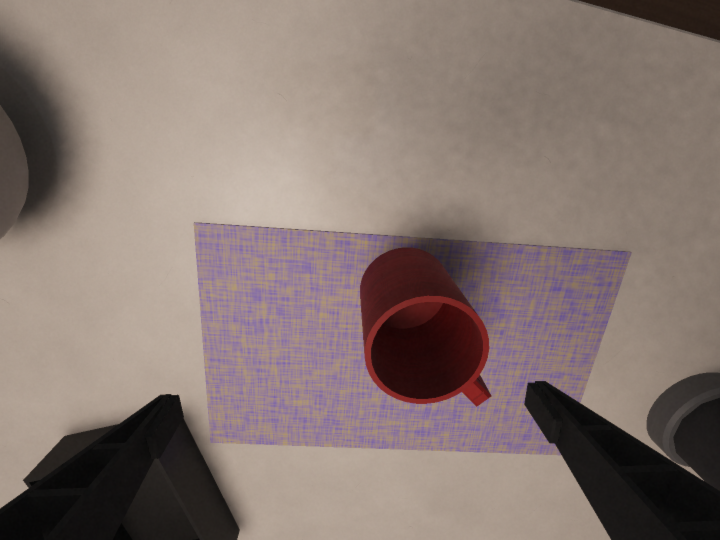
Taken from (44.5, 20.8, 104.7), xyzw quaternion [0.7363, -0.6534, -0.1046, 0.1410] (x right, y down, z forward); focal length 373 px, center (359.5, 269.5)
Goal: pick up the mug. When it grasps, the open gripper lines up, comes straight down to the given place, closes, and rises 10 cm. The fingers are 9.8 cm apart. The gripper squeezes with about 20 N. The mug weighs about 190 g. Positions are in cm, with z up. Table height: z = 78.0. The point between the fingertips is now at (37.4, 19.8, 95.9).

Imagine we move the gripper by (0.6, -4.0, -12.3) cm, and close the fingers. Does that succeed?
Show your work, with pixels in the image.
Open fingertips: (337, 259) and (501, 255)
Their height above the table: 5.6 cm
Way in: clear.
Between the pads: nothing. They close 0.6 cm to the side of it.
Answer: No

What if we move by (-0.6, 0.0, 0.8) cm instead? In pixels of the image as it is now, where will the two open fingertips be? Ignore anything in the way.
(170, 443) and (531, 430)

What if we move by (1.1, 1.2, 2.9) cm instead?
(57, 456) and (546, 437)

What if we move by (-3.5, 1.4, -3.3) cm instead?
(184, 416) and (431, 408)

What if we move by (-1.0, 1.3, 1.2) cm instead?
(111, 463) and (487, 449)

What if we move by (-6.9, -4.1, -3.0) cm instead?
(316, 495) and (541, 485)

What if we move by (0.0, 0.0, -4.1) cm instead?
(226, 331) and (478, 323)

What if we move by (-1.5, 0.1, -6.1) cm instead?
(238, 339) and (455, 332)
